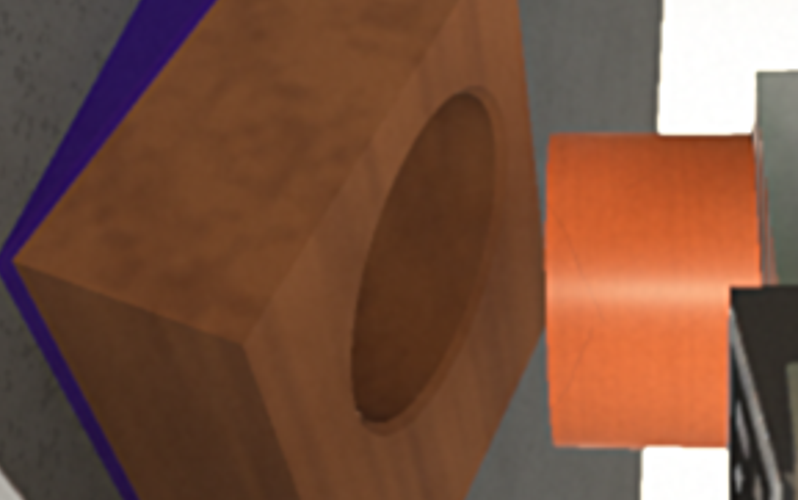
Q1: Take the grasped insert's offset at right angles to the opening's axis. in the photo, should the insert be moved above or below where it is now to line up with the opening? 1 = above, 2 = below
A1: 2

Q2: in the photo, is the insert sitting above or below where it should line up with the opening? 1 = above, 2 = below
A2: 1

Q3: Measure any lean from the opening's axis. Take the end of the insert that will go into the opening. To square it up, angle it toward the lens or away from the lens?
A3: Away from the lens

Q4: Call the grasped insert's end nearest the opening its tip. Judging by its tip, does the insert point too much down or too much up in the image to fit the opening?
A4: down

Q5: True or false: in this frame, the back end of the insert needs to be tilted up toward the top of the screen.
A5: False

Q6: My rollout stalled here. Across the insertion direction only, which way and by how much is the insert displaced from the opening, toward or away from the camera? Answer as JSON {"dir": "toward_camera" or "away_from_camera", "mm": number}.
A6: {"dir": "away_from_camera", "mm": 1.4}

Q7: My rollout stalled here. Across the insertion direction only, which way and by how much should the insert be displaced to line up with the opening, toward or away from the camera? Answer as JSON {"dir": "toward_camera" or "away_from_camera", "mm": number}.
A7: {"dir": "toward_camera", "mm": 1.4}

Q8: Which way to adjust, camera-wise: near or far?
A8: Near.
